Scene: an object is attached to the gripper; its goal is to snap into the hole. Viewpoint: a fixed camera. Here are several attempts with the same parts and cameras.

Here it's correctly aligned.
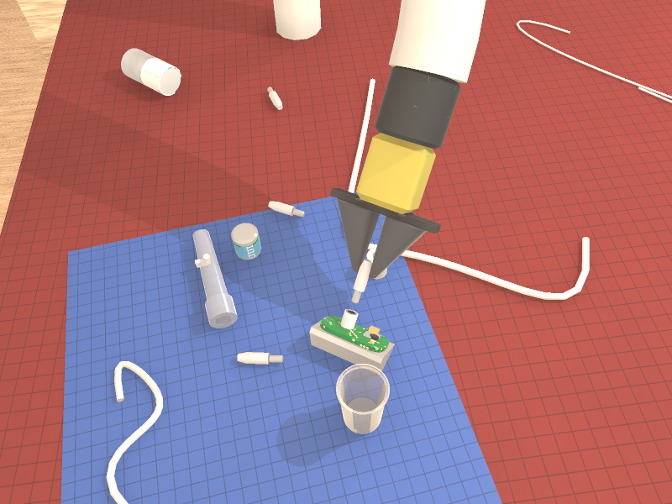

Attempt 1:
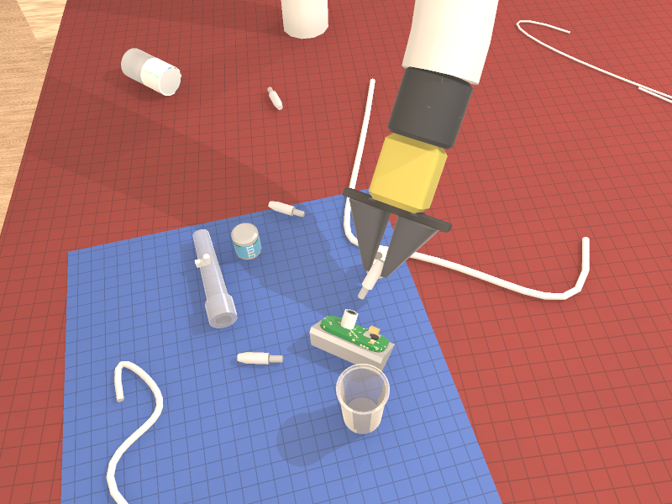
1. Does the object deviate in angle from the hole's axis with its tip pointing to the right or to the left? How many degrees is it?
11° left
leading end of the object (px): (360, 298)
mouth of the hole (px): (351, 312)
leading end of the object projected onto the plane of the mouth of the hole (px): (356, 310)
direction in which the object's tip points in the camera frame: [-0.45, 0.84, 0.31]
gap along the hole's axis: 11.1 mm

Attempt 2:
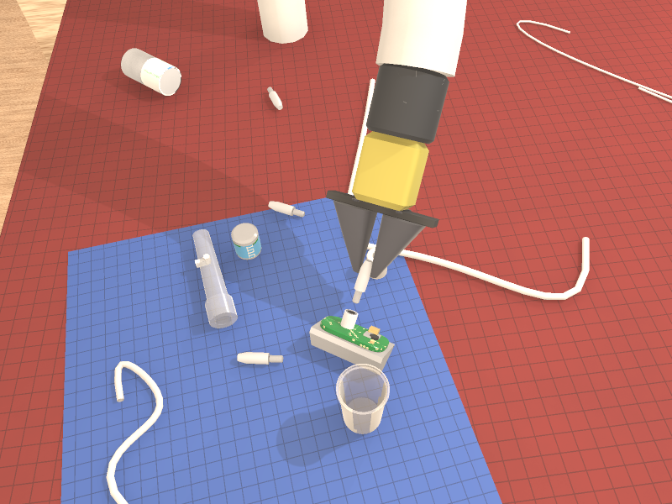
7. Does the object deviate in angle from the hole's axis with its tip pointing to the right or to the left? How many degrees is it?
1° left
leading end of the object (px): (355, 302)
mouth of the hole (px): (351, 312)
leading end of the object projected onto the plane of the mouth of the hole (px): (351, 313)
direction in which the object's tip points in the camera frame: [-0.29, 0.92, 0.27]
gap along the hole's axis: 9.1 mm

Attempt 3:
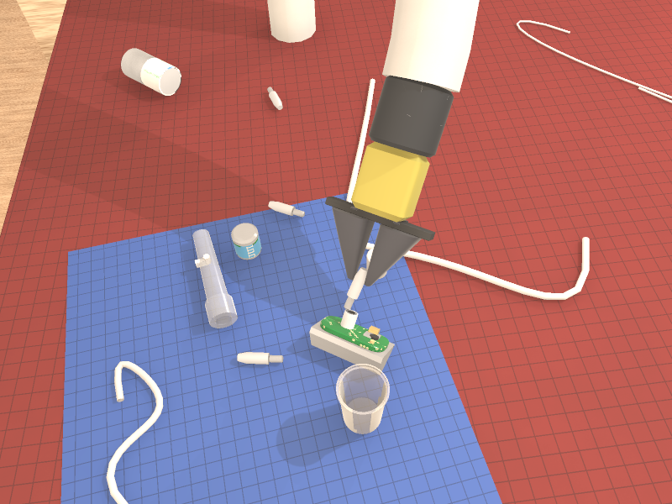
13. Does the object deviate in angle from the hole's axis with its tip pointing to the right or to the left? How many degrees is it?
6° left
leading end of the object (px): (346, 308)
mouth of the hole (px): (351, 312)
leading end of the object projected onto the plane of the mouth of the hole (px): (346, 310)
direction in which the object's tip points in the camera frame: [-0.38, 0.88, 0.28]
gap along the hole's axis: 1.4 mm

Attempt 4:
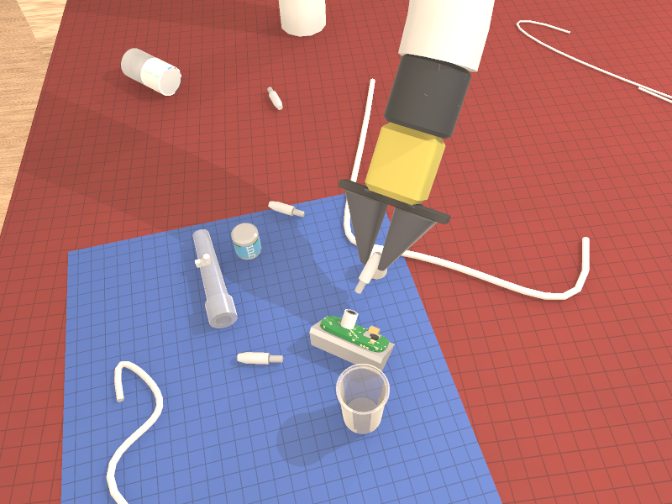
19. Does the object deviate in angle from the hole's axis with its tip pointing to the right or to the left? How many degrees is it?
10° left
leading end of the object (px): (357, 292)
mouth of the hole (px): (351, 312)
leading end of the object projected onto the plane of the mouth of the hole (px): (350, 313)
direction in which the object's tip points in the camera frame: [-0.44, 0.85, 0.29]
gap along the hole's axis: 17.6 mm

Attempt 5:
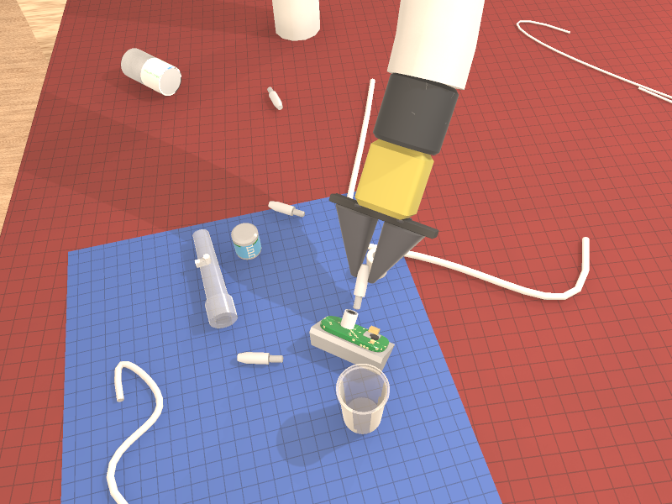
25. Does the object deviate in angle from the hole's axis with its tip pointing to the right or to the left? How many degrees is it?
6° right
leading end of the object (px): (356, 308)
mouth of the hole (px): (351, 312)
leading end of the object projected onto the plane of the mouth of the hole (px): (354, 313)
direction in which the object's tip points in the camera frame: [-0.19, 0.97, 0.11]
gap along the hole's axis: 4.3 mm

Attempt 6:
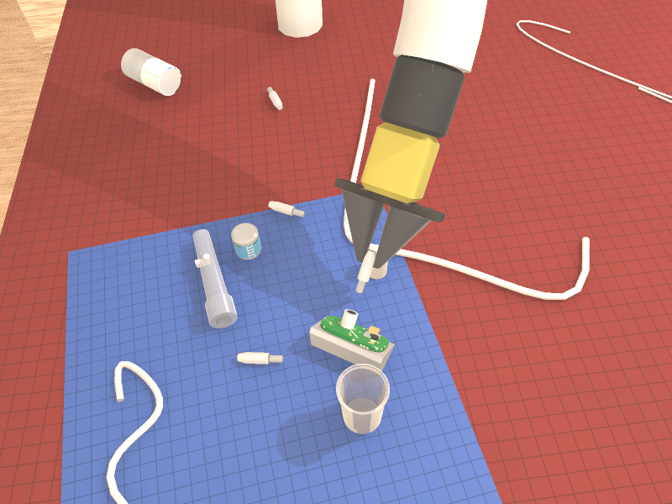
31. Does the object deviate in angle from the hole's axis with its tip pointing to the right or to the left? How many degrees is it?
1° left
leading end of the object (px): (358, 292)
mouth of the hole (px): (351, 312)
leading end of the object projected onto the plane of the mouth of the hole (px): (352, 311)
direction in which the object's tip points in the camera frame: [-0.29, 0.91, 0.30]
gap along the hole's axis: 16.3 mm

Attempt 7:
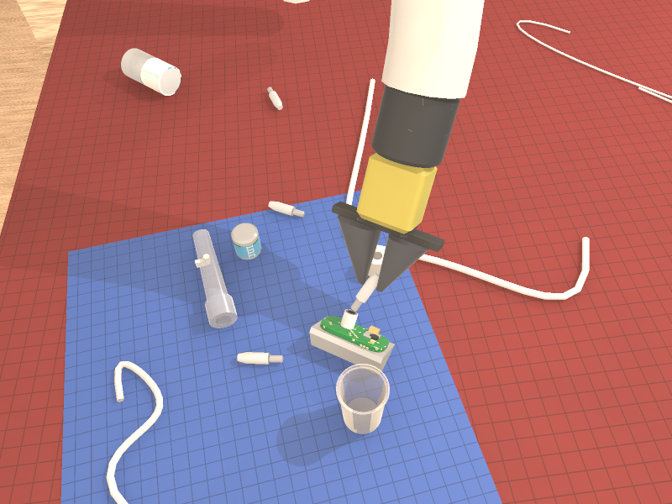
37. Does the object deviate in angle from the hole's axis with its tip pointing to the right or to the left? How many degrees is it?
16° left
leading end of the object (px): (353, 309)
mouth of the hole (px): (351, 312)
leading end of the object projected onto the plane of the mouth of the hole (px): (352, 311)
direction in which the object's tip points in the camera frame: [-0.52, 0.79, 0.32]
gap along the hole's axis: 1.3 mm
